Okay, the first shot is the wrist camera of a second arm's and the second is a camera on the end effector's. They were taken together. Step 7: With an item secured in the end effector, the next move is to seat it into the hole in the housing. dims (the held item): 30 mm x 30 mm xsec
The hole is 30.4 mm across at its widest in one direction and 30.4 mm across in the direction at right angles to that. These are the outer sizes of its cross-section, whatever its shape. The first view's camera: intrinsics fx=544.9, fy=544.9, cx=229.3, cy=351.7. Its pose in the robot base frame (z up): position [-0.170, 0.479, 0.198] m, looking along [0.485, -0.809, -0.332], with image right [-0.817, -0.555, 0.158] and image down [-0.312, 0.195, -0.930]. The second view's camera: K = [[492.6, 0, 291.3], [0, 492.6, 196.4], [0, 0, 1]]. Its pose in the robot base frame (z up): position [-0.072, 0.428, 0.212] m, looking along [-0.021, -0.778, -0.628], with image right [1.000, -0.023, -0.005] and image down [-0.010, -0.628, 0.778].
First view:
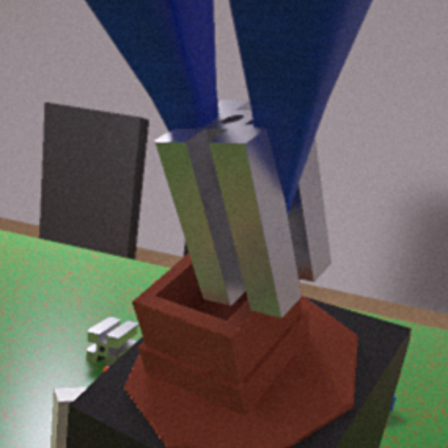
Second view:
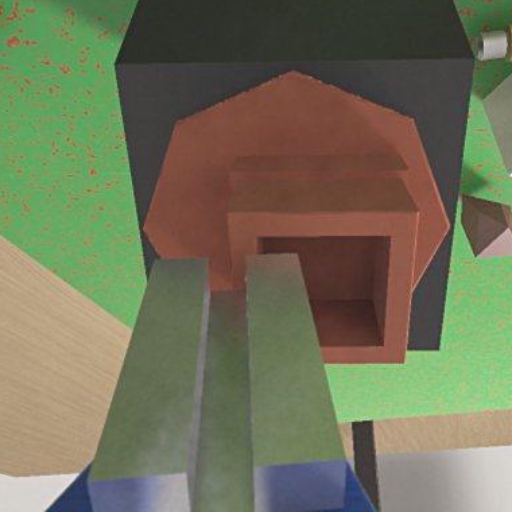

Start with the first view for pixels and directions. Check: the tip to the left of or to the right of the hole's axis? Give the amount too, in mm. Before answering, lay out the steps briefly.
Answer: Tip at (267, 281), hole at (215, 282)
Gap along the axis ≈ 6.1 mm
Pushed straight in, it lands at (268, 296)
Its miss has a component of 50.9 px to the right
Scale that way ≈ 2.98 px/mm
Offset = 50.9 / 2.98 = 17.1 mm
So: right, 17.1 mm
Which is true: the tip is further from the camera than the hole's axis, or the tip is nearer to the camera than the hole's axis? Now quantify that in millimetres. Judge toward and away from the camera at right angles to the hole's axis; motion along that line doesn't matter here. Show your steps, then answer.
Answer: The first view: tip at (267, 281), hole at (215, 282)
The second view: tip at (229, 315), hole at (321, 294)
Let g be the gap along the axis, d the offset away from the first view's camera, and s the offset to the right in the first view
s ≈ 17.1 mm
In the first view it looks -2.4 mm out along the axis: 0.82 g + 0.58 d - 0.03 s = -2.4
In the second view it looks -20.8 mm across the axis (right is positive): 0.57 d - 0.82 s = -20.8
Solving: g = 6.1 mm, d = -11.9 mm
So: nearer, 11.9 mm
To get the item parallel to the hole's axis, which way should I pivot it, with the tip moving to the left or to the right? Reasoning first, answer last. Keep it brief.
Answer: Tip at (267, 281)
50 mm back along its center line: (232, 122)
If it were straight, that would be at (252, 123)
The difference has a component of 18.4 px to the left
At about 3.84 px/mm, that's 18.4 / 3.84 = 4.8 mm
Its tail end leans asin(4.8 / 50) = 6° that way, so its tip points to the right
So: left
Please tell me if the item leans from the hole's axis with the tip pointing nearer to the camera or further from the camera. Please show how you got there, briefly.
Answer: Tip at (267, 281)
50 mm back along its center line: (232, 122)
If it were straight, that would be at (252, 123)
The difference has a component of 5.3 px further from the camera
At about 1.45 px/mm, that's 5.3 / 1.45 = 3.7 mm
Its tail end leans asin(3.7 / 50) = 4° that way, so its tip points nearer to the camera
So: nearer
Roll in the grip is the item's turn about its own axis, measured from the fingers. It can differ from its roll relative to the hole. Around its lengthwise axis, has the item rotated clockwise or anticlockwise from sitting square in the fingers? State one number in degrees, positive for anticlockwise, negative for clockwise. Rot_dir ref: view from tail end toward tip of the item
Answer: -1
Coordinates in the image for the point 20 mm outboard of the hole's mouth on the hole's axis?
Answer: (206, 232)
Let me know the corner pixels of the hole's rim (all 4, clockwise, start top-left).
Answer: (154, 295), (206, 250), (276, 269), (226, 320)
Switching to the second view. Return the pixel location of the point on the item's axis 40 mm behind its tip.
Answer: (227, 476)
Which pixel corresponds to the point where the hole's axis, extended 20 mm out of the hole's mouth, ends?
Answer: (326, 352)
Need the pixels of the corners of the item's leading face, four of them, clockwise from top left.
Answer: (154, 259), (297, 252), (295, 364), (167, 372)
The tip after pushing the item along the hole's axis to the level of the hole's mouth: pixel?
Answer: (233, 299)
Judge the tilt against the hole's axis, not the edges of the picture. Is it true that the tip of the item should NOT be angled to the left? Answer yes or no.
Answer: yes
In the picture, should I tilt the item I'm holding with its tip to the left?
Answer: No
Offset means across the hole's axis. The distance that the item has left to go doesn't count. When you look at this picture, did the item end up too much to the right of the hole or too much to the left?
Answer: left
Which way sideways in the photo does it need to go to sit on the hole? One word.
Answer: right
